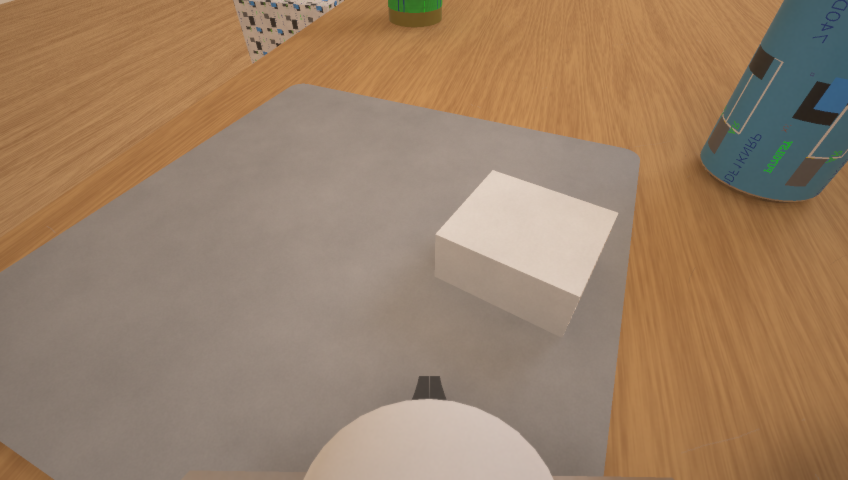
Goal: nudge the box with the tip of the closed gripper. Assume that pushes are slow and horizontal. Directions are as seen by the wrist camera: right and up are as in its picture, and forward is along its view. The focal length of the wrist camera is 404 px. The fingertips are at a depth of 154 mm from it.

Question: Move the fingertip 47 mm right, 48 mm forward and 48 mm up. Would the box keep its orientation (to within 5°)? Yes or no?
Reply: Yes

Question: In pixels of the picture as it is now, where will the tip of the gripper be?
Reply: (520, 257)

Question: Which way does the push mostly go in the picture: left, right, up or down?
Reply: up

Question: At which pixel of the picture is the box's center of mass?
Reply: (524, 245)

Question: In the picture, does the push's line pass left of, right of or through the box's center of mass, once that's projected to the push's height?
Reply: Through it
